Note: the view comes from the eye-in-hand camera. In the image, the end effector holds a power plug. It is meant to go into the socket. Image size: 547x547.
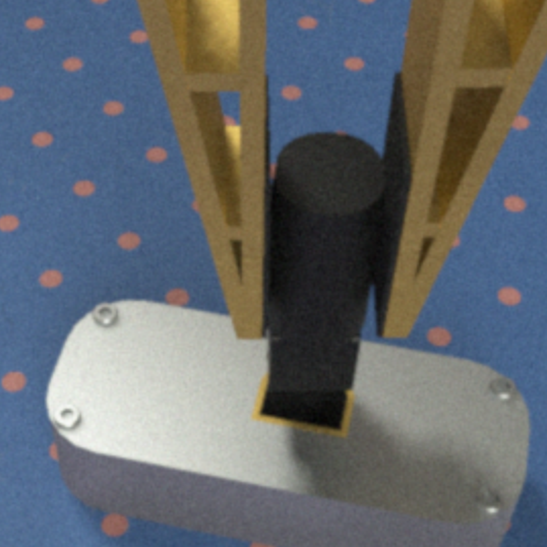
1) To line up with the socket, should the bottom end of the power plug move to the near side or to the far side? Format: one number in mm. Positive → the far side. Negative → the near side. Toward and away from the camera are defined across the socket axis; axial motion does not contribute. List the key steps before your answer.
Bottom at (308, 361), socket at (306, 394)
Gap along the axis ≈ 11.9 mm
Pushed straight in, it lands at (304, 401)
Its miss has a component of 6.9 px to the near side
Scale that way ≈ 4.54 px/mm
Offset = 6.9 / 4.54 = 1.5 mm
So: 1.5
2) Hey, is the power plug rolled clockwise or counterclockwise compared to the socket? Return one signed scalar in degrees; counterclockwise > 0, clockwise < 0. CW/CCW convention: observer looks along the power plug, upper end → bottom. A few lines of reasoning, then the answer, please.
Across its bottom, its midline runs from (266, 361) to (349, 361)
Matched to the socket, that would run from (267, 353) to (349, 369)
So it's rolled about 13° counterclockwise
So: 13
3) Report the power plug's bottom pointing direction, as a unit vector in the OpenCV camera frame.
[-0.01, 0.59, 0.81]
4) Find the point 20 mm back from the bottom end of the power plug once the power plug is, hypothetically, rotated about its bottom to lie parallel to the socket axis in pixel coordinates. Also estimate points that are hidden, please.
(316, 286)
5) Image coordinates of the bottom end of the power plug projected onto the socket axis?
(310, 354)
